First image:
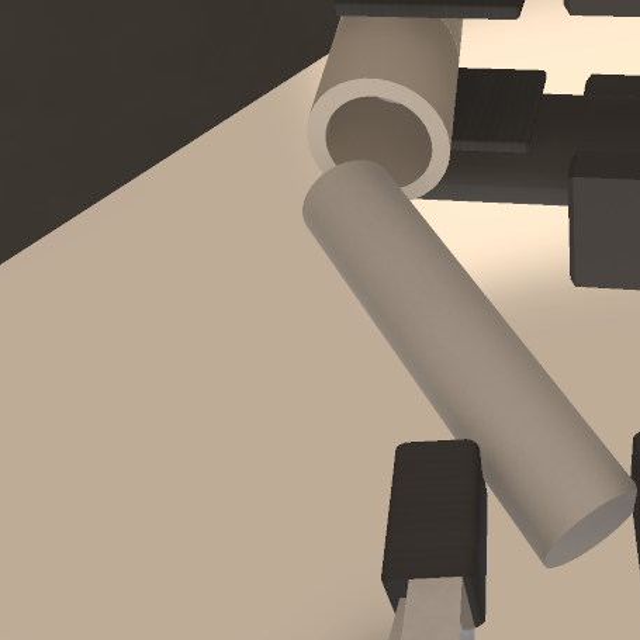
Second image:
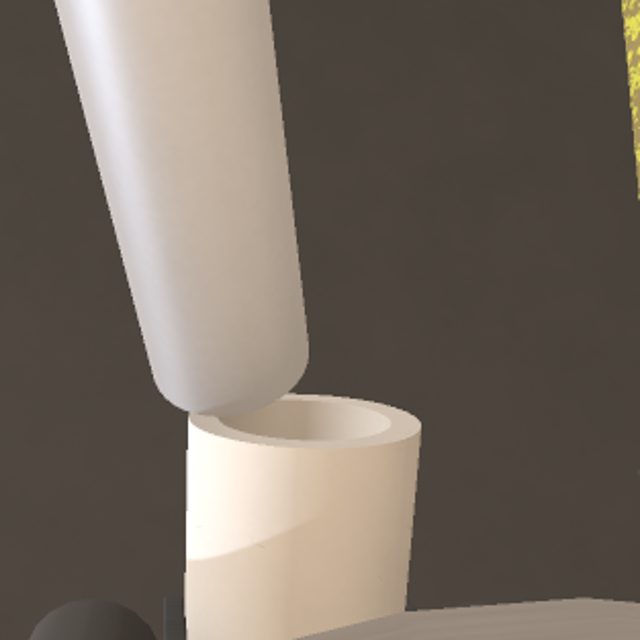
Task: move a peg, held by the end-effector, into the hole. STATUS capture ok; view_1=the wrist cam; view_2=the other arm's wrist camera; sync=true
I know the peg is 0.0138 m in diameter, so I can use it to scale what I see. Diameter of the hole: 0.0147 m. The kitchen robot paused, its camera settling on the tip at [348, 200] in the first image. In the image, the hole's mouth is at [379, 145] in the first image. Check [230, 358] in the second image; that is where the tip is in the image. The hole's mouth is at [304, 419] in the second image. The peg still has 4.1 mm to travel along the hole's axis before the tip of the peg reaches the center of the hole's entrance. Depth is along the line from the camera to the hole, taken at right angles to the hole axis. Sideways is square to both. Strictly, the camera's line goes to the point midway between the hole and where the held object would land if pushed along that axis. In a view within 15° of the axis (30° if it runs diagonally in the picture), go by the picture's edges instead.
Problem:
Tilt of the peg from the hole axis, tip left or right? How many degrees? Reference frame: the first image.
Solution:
Left, 35 degrees

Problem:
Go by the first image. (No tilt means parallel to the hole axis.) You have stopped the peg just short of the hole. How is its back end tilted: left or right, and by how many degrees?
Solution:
Right, 35°

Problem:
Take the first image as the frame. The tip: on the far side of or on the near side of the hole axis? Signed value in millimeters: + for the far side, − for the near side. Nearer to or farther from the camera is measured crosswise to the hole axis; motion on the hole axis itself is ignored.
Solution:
+7.6

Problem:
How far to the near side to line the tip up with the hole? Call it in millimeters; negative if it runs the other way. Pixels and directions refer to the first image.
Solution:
+7.6
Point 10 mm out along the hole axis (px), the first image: [370, 187]
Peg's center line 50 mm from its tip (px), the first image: [547, 466]
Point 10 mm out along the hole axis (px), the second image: [310, 298]
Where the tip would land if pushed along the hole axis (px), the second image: [228, 404]
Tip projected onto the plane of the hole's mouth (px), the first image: [352, 184]

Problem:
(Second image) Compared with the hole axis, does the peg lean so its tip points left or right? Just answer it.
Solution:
Right

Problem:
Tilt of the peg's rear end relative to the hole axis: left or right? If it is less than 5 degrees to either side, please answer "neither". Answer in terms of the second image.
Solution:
Left
